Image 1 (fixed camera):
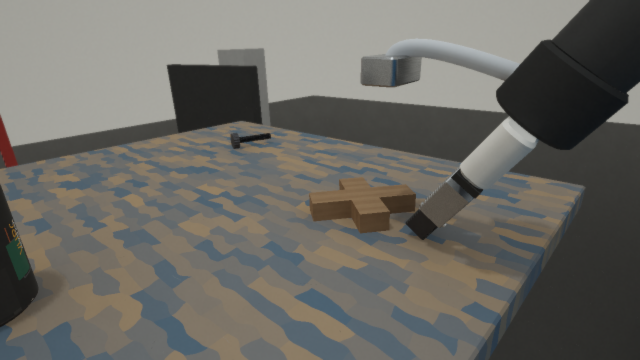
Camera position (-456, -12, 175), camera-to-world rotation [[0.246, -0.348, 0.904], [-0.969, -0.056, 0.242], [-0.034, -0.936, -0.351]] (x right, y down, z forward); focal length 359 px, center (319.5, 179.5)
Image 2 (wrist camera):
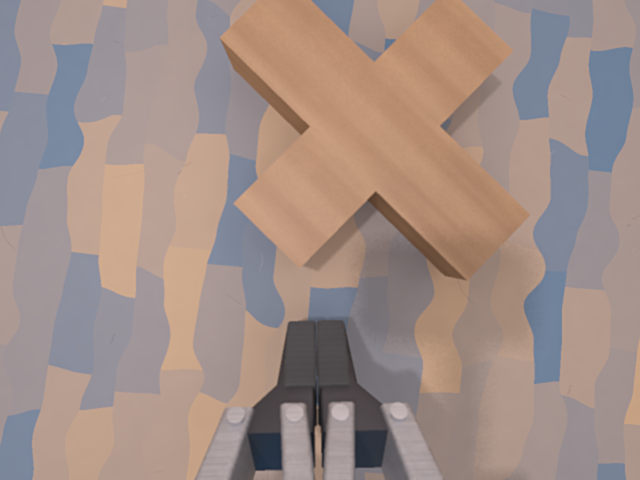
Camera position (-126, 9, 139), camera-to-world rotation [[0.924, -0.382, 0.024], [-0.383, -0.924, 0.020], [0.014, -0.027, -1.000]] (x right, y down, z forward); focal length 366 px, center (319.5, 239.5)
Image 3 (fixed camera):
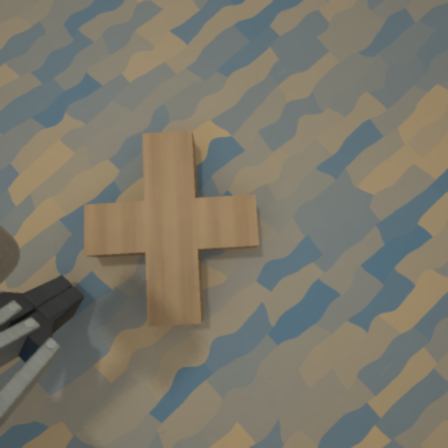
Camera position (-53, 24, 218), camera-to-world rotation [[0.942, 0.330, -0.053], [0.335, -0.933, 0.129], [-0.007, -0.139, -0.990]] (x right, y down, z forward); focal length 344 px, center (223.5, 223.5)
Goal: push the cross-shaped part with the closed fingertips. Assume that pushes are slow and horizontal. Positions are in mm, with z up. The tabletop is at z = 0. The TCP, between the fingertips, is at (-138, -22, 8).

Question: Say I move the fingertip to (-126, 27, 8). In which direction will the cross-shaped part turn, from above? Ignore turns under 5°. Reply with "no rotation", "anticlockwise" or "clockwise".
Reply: clockwise
